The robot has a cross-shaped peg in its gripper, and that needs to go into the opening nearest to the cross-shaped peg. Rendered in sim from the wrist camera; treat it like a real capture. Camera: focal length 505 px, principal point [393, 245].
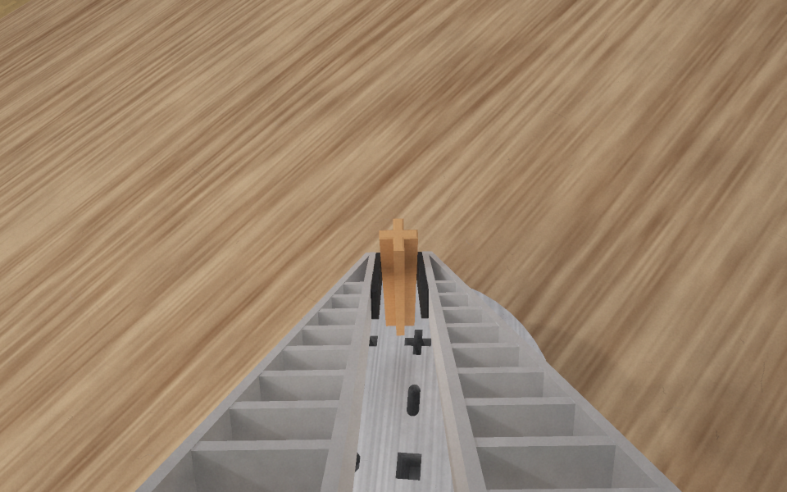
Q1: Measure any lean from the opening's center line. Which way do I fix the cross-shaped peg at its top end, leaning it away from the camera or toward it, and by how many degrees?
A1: Away from the camera, 4.0°
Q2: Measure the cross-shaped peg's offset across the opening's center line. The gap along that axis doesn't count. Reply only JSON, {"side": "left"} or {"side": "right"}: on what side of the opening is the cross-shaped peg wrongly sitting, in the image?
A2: {"side": "left"}
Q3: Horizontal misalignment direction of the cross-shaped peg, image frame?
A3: left
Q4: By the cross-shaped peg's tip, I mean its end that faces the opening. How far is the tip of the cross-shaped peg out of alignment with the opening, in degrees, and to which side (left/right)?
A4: 8.4 degrees, left
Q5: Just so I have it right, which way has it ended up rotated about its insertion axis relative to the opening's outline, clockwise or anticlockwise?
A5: Anticlockwise
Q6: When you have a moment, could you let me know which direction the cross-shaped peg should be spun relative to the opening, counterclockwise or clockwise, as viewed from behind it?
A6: Clockwise
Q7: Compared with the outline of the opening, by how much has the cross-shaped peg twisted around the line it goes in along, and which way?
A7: Anticlockwise, 6.0°.
